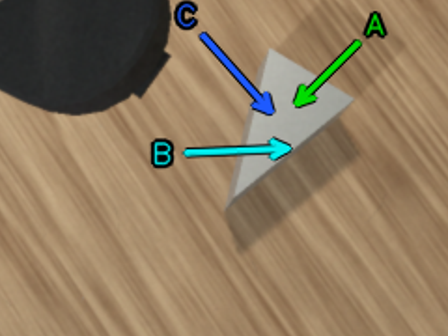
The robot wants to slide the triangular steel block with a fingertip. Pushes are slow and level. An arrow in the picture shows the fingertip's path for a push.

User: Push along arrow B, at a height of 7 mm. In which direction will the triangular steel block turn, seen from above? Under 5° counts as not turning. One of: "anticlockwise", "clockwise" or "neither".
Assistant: anticlockwise
